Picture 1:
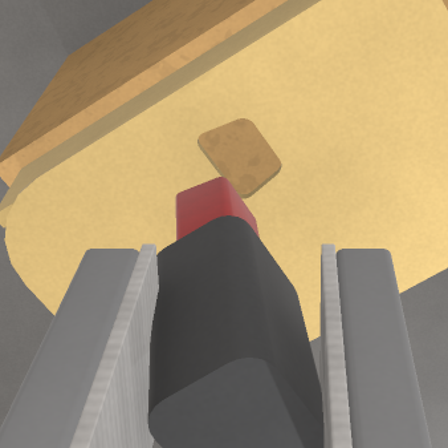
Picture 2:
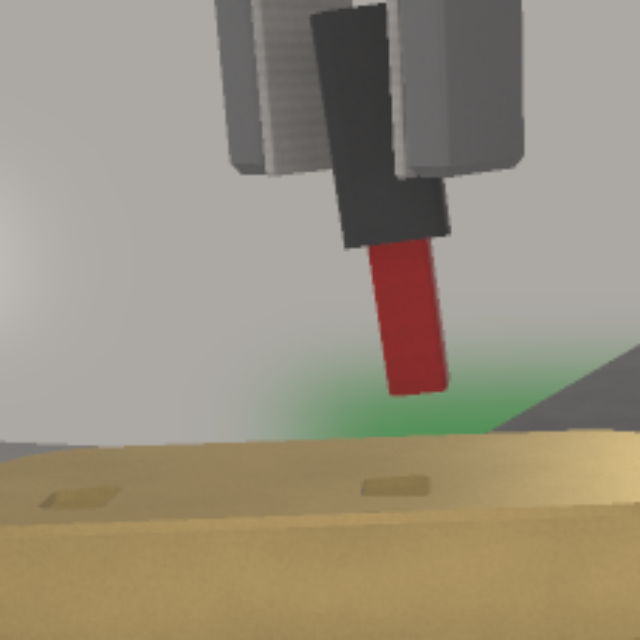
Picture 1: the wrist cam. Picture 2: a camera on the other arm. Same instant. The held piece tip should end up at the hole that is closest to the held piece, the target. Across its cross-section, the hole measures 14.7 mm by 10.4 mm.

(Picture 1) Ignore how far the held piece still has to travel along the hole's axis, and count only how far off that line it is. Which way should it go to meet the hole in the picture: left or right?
Right
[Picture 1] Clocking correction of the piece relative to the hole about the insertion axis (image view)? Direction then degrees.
CCW 2 deg
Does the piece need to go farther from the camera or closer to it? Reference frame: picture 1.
Closer to the camera, by 3 mm.
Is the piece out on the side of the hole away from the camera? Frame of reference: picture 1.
Yes
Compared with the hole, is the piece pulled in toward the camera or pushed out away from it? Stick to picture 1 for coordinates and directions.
Pushed out
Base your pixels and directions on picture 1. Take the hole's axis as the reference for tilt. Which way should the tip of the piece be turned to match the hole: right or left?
Right
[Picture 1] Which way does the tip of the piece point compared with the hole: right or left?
Left
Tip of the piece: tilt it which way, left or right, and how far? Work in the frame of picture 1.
6° to the right
